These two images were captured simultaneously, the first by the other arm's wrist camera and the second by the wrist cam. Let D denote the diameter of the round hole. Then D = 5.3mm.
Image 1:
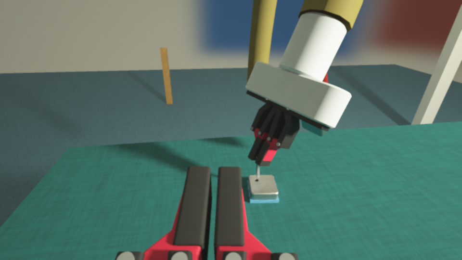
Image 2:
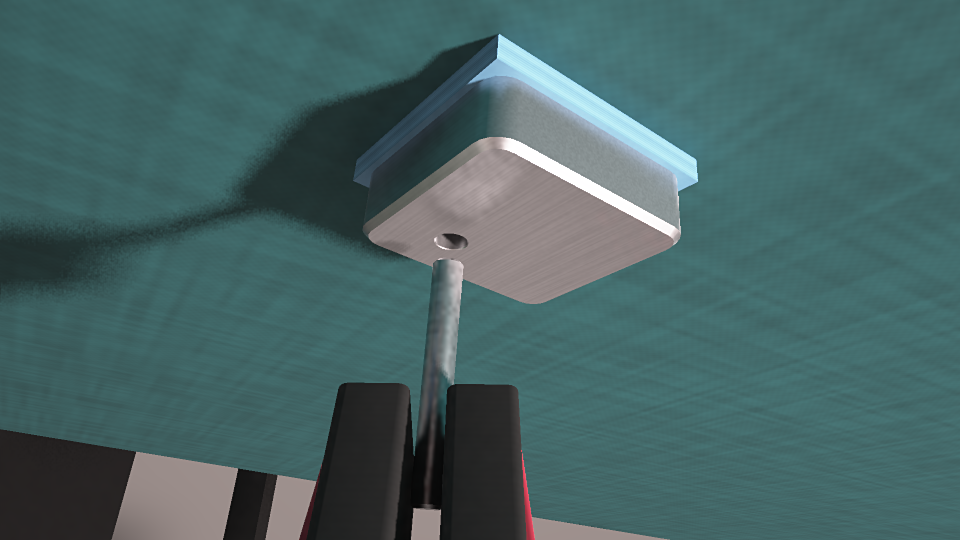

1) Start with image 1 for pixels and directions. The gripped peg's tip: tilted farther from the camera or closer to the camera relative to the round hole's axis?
farther
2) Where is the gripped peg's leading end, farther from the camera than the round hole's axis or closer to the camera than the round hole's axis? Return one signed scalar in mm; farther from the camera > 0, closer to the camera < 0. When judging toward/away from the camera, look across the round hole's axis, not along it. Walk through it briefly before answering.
Image 1: tip at (257, 177), round hole at (256, 180)
Image 2: tip at (448, 262), round hole at (451, 242)
Let g be the gap along the axis, d the offset away from image 1's camera, and s the offset to the right in image 1
s ≈ 1.3 mm
In image 1 it looks 4.6 mm out along the axis: 0.77 g + 0.64 d = 4.6
In image 2 it looks 3.2 mm out along the axis: 0.88 g - 0.33 d - 0.35 s = 3.2
Solving: g = 4.7 mm, d = 1.5 mm
Answer: 1.5
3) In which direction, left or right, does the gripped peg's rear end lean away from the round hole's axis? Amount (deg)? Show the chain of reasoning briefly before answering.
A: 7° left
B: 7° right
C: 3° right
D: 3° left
Tip at (257, 177)
20 mm back along its center line: (257, 166)
If it were straight, that would be at (258, 165)
The difference has a component of 0.9 px left
At about 0.73 px/mm, that's 0.9 / 0.73 = 1.2 mm
Its rear end leans asin(1.2 / 20) = 3° that way, so its tip points right
Answer: D
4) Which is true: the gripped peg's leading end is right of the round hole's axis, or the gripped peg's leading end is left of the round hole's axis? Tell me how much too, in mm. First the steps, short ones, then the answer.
Tip at (257, 177), round hole at (256, 180)
Gap along the axis ≈ 4.7 mm
Pushed straight in, it lands at (257, 179)
Its miss has a component of 0.9 px right
Scale that way ≈ 0.7 px/mm
Offset = 0.9 / 0.7 = 1.3 mm
Answer: right, 1.3 mm
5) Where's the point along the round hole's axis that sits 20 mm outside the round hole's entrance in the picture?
(257, 168)
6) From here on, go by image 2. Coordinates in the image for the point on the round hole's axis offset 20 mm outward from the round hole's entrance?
(439, 358)
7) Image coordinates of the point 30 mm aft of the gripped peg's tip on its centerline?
(431, 457)
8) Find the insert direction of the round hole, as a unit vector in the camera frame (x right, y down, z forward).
[0.07, -0.89, 0.45]
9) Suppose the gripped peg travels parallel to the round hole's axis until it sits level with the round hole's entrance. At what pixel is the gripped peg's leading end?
(451, 236)
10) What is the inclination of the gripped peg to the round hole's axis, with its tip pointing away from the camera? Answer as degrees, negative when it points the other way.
-6
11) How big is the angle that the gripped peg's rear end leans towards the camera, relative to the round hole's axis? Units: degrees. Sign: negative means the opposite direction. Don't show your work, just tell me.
-6
